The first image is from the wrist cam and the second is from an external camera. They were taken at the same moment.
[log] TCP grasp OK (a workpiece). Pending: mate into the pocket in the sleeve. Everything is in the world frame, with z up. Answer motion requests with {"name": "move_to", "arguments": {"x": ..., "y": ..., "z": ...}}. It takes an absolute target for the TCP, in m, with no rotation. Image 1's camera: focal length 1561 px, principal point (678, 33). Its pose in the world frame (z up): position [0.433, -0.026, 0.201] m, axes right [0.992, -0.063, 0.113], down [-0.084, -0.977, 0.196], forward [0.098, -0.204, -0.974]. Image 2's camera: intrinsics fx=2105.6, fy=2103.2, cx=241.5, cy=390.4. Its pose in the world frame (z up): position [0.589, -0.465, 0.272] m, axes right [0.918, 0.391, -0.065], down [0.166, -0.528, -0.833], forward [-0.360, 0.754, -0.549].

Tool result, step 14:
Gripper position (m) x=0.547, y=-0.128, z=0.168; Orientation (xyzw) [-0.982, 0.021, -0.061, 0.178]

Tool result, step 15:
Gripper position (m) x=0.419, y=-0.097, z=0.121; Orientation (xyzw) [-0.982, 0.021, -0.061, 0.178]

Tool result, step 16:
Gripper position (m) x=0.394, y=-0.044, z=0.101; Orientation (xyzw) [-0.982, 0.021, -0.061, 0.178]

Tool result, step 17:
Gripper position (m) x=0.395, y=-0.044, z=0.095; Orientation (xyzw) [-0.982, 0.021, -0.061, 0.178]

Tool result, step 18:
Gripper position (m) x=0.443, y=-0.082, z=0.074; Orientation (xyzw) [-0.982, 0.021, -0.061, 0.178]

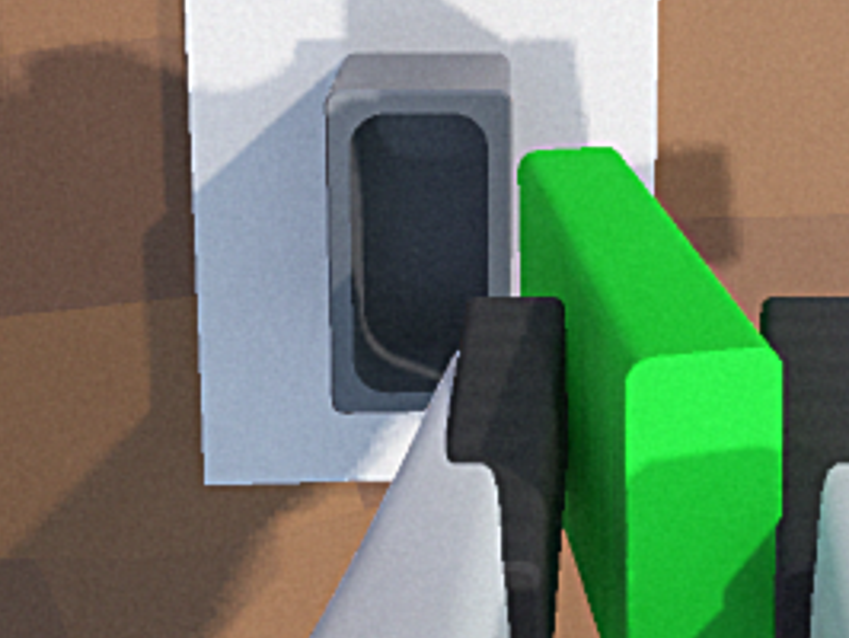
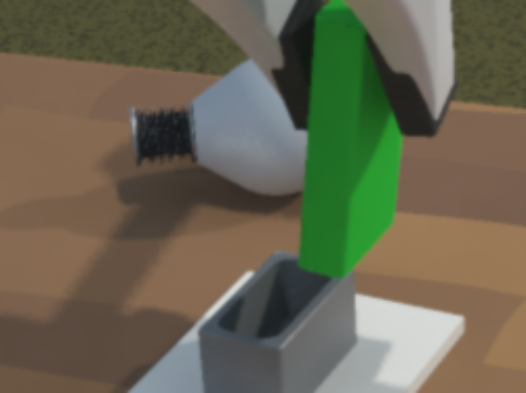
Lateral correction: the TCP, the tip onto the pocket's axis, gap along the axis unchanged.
{"name": "move_to", "arguments": {"x": 0.426, "y": -0.083, "z": 0.074}}
